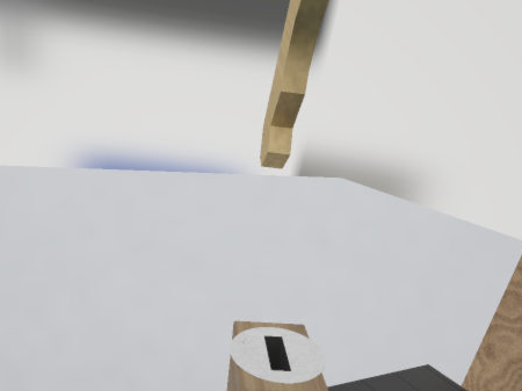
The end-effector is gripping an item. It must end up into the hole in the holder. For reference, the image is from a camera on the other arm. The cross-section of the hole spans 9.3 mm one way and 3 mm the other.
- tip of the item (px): (270, 163)
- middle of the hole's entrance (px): (276, 352)
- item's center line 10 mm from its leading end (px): (290, 81)
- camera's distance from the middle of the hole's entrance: 7.3 cm
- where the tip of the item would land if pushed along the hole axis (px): (247, 353)

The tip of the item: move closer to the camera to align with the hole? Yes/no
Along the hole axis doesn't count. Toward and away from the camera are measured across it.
no

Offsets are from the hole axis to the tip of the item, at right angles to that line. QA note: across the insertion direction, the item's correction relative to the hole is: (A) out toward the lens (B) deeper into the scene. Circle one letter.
B

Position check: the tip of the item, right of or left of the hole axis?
left

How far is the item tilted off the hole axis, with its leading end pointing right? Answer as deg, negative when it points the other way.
-7

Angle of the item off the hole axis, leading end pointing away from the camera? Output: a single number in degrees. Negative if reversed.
12
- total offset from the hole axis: 4.7 mm
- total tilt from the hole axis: 14°
